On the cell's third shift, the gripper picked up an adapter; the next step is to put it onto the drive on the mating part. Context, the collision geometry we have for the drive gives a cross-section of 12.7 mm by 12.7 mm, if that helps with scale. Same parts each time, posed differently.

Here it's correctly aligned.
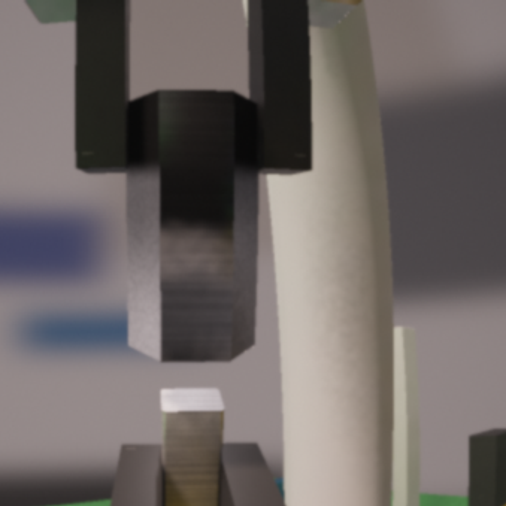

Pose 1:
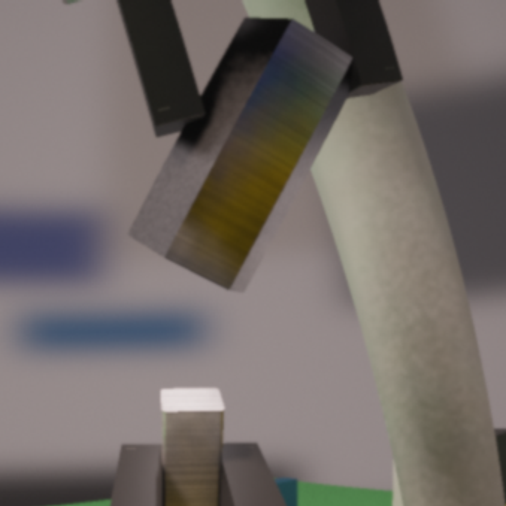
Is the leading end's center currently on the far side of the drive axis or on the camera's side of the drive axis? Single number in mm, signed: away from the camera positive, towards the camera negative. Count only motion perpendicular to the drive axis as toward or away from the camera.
-2
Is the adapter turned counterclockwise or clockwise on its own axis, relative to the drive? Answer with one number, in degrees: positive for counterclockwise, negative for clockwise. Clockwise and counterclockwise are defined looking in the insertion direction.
7
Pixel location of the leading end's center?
[187, 264]
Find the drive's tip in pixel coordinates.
[191, 399]

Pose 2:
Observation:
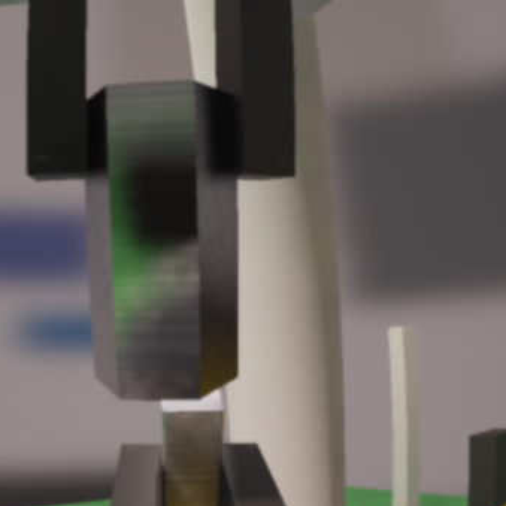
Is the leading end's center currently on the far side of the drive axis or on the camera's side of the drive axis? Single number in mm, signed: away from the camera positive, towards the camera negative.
-15
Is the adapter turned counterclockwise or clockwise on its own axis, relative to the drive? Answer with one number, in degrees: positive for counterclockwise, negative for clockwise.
-6
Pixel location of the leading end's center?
[165, 379]
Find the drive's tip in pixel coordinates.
[191, 399]

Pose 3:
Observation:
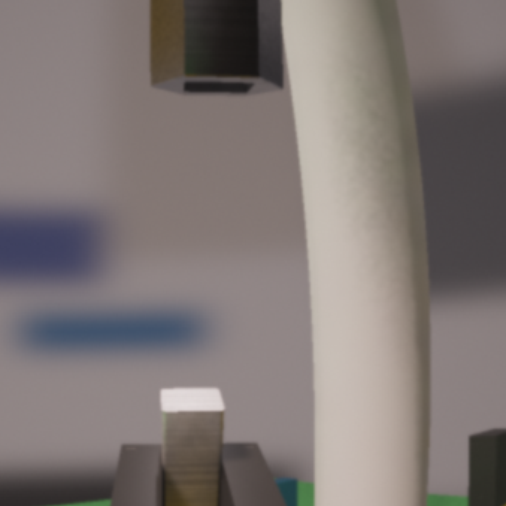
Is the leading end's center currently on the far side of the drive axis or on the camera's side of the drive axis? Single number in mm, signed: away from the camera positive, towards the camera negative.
0
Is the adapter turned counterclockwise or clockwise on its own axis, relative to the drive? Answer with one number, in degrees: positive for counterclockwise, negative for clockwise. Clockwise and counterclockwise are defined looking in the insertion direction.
-2
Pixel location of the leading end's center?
[217, 87]
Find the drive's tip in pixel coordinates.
[191, 399]

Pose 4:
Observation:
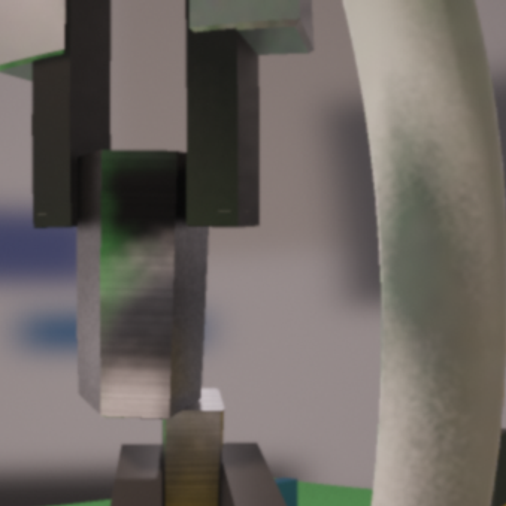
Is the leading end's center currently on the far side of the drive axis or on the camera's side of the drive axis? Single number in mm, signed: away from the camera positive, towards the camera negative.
0
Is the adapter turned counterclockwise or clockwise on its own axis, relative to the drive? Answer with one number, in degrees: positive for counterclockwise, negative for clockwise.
-2
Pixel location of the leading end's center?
[139, 397]
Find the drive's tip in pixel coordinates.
[191, 399]

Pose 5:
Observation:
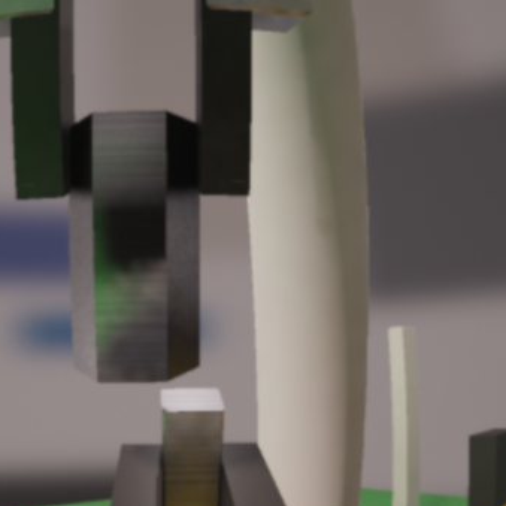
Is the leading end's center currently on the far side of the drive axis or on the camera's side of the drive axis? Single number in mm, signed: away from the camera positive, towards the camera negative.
-1
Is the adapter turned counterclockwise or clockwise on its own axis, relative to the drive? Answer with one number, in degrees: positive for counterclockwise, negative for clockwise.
-1
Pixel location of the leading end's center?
[136, 368]
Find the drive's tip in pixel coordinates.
[191, 399]

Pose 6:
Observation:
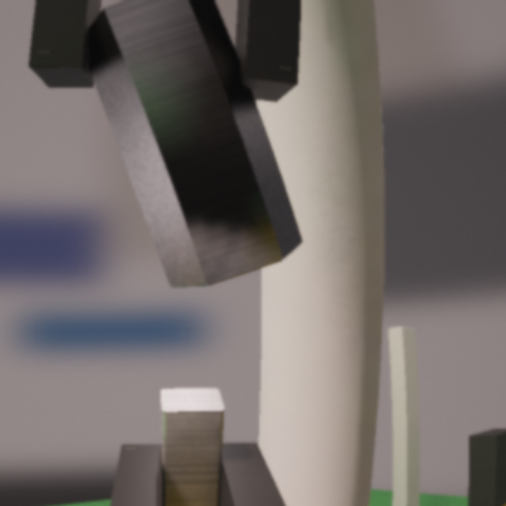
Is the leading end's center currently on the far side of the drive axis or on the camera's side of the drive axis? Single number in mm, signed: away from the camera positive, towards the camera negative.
-8
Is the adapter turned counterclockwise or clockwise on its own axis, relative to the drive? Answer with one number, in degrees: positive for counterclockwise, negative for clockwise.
-2
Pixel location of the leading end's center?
[237, 265]
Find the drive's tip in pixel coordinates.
[191, 399]

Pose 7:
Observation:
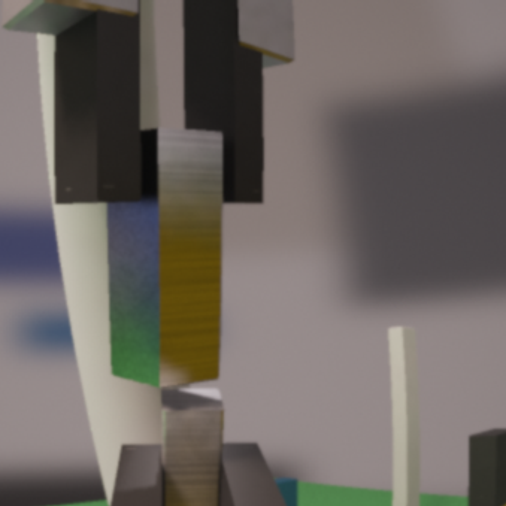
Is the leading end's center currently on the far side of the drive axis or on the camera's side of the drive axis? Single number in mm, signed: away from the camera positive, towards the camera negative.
5
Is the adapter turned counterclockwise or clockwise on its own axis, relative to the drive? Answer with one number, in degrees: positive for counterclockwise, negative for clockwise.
22
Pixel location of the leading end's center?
[168, 368]
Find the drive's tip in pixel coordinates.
[191, 399]
